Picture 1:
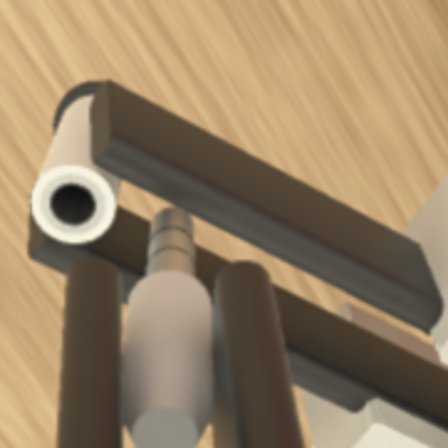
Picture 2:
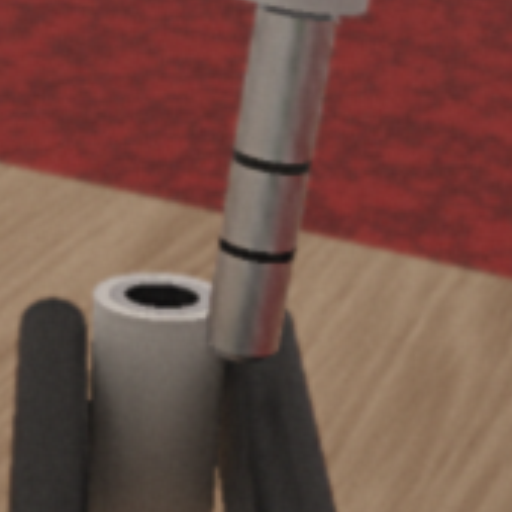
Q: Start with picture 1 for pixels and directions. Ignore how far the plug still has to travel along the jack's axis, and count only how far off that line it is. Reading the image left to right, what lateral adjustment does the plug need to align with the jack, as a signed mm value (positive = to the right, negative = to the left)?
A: -15.0 mm
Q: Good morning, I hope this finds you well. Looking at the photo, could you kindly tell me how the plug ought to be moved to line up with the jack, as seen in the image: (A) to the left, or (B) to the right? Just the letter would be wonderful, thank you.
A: A
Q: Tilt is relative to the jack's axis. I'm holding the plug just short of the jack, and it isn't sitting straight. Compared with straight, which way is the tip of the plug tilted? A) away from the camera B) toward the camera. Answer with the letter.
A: A
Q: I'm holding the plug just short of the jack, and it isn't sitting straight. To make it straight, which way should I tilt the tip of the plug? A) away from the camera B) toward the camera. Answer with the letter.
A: B
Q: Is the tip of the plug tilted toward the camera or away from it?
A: away
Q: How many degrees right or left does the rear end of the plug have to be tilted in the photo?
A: 2° left.
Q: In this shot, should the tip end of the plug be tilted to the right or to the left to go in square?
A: It should be tilted to the right.
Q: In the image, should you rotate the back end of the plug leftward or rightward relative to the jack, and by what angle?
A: Leftward, 2°
